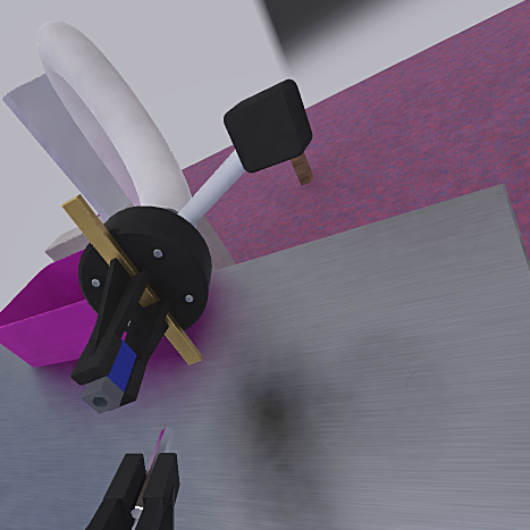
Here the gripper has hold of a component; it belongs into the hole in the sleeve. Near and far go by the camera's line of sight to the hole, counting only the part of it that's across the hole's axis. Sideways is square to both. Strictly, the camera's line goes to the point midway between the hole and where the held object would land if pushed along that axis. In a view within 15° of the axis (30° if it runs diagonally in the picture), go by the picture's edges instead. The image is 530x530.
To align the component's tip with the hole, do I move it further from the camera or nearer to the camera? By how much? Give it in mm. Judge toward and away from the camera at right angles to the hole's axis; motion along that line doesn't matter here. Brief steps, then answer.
Tip at (168, 432), hole at (100, 402)
Gap along the axis ≈ 3.7 mm
Pushed straight in, it lands at (169, 425)
Its miss has a component of 8.3 px further from the camera
Scale that way ≈ 1.46 px/mm
Offset = 8.3 / 1.46 = 5.7 mm
Answer: 5.7 mm nearer
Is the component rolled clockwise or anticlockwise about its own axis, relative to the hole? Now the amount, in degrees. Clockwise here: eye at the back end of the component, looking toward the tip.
Can't tell exactly from this view: probably between 25 deg clockwise and 4 deg anticlockwise. A closer look or another angle would help.
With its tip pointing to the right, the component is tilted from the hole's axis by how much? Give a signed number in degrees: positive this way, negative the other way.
+7
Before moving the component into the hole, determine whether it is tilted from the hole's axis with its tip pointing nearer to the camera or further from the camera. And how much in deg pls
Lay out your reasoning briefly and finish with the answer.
If it were straight, the component would be seen about 53° from end-on
It's seen about 37° from end-on
Its back end leans 53 - 37 = 16° nearer to the camera, so its tip points further from the camera
Answer: 16 deg further
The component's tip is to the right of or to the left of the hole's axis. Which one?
Right
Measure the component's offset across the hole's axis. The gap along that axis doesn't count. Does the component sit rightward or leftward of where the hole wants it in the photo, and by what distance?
Rightward, 31.3 mm
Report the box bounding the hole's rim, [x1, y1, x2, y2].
[92, 397, 108, 407]
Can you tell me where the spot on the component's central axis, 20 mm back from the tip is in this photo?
(157, 461)
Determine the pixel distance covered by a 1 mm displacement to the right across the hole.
2.5
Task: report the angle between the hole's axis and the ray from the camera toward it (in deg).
51
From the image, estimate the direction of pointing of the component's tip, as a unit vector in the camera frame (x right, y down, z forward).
[-0.03, -0.38, 0.92]
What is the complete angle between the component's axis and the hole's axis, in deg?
17
